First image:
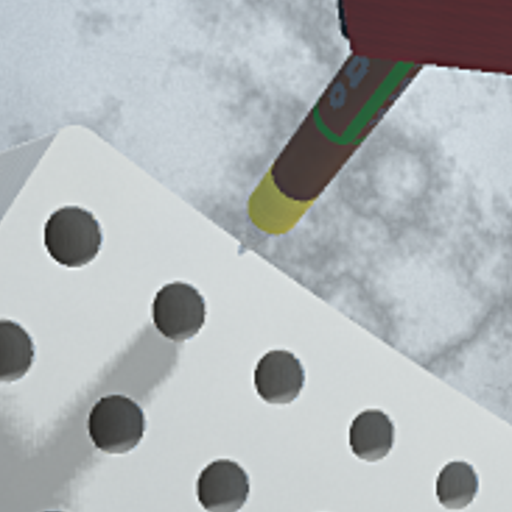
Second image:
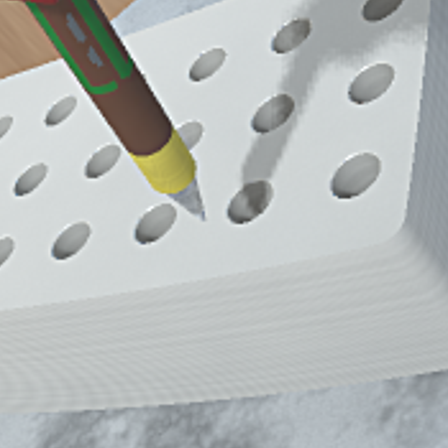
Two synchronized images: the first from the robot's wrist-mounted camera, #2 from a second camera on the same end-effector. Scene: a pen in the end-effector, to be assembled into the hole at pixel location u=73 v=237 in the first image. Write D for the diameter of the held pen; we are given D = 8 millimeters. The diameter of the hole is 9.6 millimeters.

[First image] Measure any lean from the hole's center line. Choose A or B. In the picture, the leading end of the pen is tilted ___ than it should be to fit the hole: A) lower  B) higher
A
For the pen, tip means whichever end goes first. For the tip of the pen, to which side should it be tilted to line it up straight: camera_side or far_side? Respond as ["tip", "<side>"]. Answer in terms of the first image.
["tip", "camera_side"]
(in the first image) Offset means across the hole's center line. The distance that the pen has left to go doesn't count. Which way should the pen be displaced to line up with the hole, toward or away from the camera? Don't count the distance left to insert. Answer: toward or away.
toward
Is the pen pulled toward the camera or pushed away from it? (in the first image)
pushed
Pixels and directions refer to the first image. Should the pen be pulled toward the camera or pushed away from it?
pulled
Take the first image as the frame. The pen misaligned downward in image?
Yes
